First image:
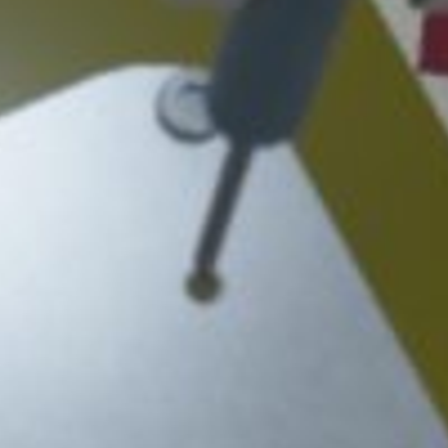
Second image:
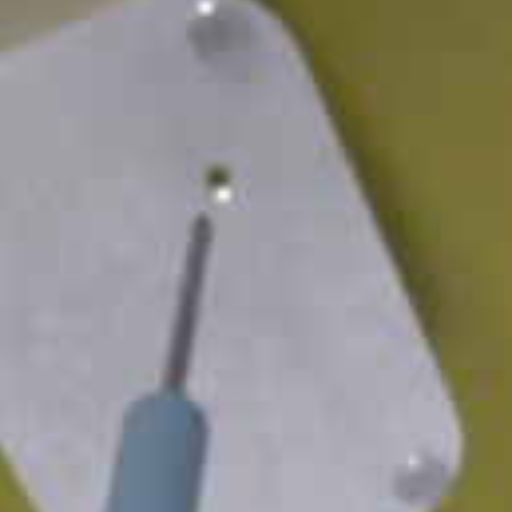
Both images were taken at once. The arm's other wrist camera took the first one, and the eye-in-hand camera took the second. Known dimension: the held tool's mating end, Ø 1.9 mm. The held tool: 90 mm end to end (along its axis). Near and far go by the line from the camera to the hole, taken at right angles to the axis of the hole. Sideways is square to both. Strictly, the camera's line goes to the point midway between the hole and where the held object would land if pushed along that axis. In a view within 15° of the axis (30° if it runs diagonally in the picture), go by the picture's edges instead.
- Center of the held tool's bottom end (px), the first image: x=200, y=273
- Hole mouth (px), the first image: x=204, y=285
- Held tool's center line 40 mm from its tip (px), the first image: x=267, y=66
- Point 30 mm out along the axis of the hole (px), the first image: x=290, y=131
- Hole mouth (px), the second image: x=218, y=182
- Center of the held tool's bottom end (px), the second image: x=204, y=211
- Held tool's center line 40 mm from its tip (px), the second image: x=158, y=469
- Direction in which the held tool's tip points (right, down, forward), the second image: [0.12, -0.61, 0.79]
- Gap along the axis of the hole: 4.6 mm
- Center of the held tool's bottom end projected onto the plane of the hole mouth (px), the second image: x=204, y=188
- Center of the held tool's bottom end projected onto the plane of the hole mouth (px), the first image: x=189, y=294
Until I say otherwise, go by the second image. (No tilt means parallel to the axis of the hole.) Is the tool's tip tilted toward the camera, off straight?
Yes.
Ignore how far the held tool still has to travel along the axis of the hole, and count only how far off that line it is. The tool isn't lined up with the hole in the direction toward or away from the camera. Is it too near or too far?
Too far
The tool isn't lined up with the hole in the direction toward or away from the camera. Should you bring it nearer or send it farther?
Nearer
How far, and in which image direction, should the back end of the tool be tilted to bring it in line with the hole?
5° to the right
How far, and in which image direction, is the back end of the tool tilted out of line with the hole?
5° to the left
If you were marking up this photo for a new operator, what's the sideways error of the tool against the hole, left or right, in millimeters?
Left, 1.2 mm
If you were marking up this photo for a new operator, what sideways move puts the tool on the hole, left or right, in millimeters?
Right, 1.2 mm
